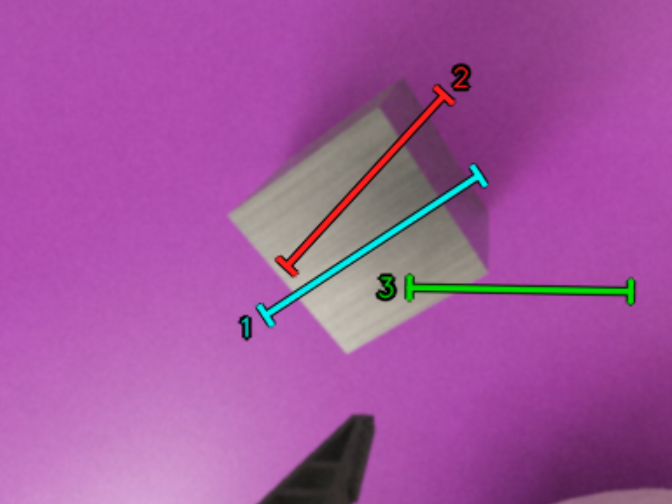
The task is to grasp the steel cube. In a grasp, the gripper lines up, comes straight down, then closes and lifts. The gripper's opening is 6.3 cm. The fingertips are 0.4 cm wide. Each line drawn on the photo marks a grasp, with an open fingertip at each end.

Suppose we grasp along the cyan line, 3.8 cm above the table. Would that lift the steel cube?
Yes.
